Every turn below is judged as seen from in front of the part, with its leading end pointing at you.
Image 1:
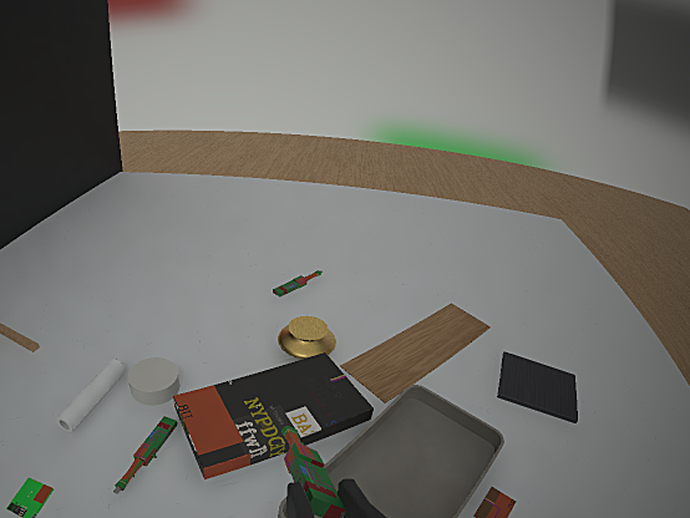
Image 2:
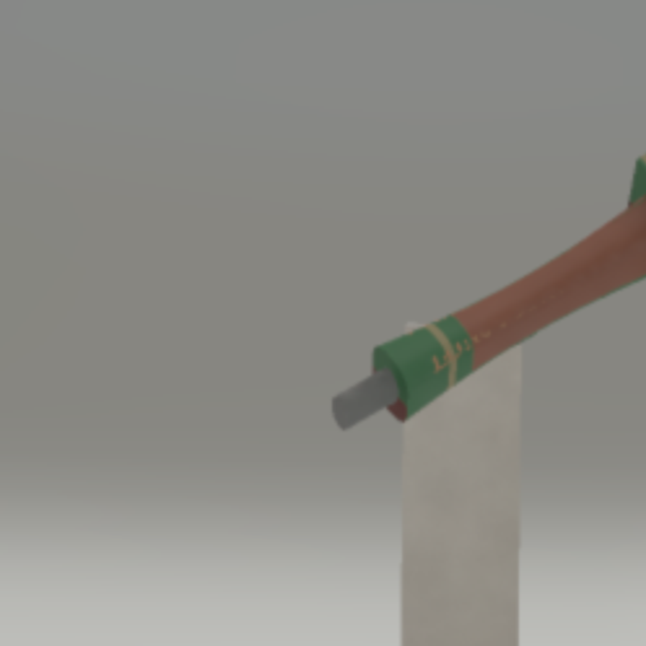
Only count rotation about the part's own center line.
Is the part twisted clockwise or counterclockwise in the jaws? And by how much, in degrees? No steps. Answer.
Counterclockwise, 27°
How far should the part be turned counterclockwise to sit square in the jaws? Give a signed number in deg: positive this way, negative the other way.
-27
